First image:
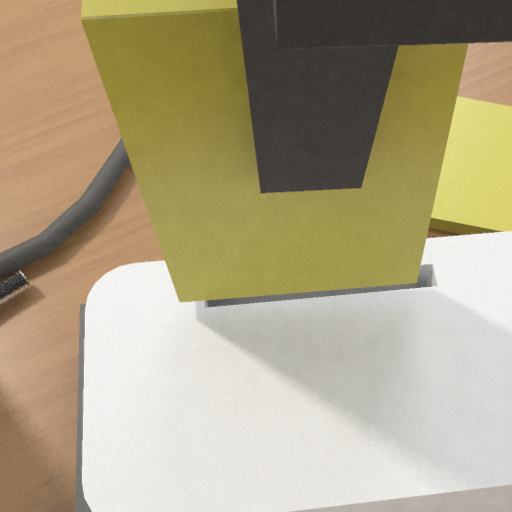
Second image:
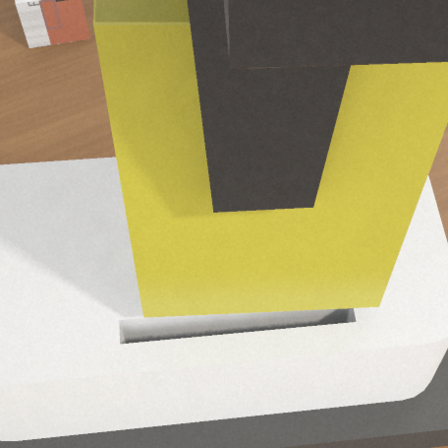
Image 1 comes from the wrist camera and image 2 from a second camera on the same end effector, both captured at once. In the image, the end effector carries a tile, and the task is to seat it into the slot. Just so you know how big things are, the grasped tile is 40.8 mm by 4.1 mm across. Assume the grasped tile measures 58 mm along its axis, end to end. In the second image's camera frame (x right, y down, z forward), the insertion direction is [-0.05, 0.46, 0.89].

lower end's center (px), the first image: (298, 283)
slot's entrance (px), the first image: (321, 285)
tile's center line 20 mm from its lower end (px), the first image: (294, 214)
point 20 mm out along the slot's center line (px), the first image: (325, 218)
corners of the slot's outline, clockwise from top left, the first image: (203, 284), (432, 263), (437, 286), (205, 307)
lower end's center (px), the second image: (262, 302)
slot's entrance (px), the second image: (238, 321)
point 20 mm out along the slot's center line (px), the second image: (237, 255)
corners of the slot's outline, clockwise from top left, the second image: (119, 320), (351, 299), (356, 321), (119, 344)
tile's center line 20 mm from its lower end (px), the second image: (269, 232)
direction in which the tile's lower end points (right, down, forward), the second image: [-0.08, 0.46, 0.88]
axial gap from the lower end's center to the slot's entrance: 3.4 mm
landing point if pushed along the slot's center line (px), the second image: (262, 312)
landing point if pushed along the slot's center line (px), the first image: (298, 293)

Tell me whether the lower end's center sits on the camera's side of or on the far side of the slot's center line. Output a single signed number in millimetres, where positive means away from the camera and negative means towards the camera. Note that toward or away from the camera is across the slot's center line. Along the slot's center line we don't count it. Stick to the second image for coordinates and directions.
1.7

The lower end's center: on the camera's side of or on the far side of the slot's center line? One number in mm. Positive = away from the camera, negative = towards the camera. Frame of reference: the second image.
1.7

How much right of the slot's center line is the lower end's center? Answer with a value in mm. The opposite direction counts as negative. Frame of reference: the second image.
4.2

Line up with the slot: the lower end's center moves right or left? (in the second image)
left

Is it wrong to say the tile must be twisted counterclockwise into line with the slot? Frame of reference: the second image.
No

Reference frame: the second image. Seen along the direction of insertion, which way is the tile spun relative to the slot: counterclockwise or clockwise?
It's spun clockwise.

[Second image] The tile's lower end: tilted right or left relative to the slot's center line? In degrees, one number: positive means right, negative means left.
-2

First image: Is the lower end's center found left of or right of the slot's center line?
left

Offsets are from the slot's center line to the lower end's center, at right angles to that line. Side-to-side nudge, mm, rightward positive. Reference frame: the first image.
4.1 mm
